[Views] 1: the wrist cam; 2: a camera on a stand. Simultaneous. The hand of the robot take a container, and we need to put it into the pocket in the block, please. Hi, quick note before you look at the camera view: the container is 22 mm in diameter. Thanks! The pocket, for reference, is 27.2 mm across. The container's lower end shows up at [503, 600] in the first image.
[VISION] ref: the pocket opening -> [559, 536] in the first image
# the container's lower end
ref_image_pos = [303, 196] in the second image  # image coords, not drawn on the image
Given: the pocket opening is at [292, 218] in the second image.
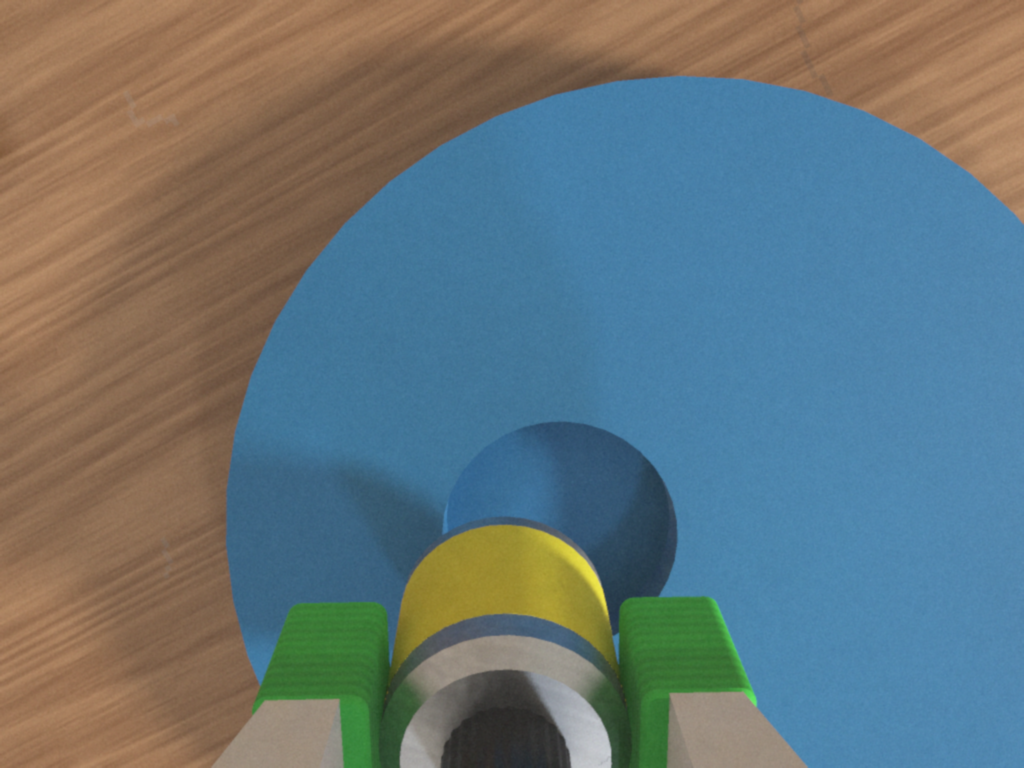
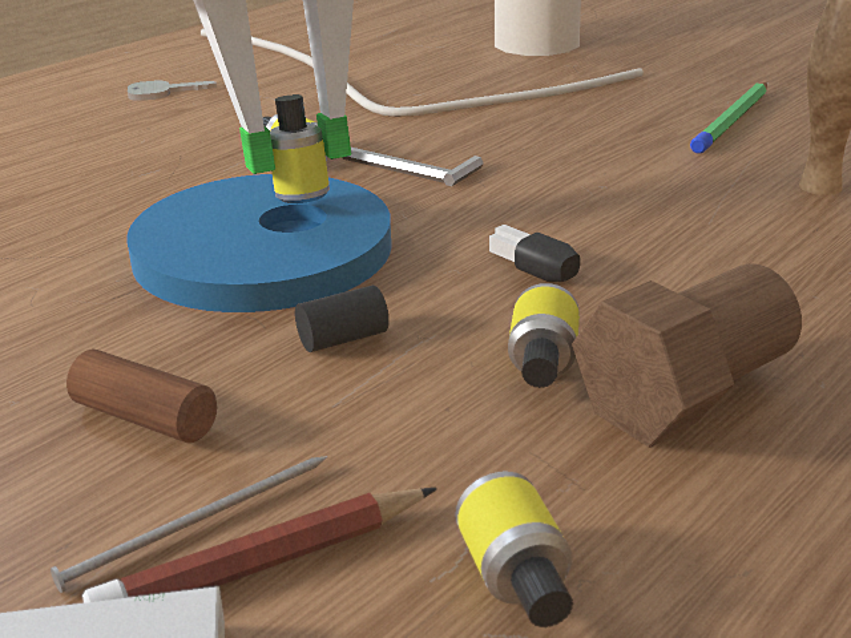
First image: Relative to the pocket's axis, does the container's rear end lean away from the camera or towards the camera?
away

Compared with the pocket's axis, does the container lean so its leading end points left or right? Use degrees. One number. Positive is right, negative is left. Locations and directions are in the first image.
-1

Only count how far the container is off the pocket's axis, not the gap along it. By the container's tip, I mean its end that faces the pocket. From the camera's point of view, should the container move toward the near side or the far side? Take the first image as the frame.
Toward the near side.

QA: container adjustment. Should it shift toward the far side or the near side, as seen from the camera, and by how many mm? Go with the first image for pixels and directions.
Near side, 5.3 mm
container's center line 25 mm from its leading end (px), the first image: [505, 738]
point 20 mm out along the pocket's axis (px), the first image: [566, 599]
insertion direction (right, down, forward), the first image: [0.01, -0.16, 0.99]
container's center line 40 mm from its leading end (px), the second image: [288, 98]
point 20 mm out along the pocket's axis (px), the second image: [288, 171]
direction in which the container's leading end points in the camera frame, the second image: [0.10, 0.92, 0.39]
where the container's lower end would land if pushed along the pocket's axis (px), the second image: [304, 210]
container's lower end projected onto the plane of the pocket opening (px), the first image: [504, 581]

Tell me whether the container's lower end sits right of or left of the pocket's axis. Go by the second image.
right

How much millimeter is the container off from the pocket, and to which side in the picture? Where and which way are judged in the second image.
5.0 mm to the right

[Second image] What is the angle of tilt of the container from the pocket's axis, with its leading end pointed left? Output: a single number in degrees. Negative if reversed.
-3
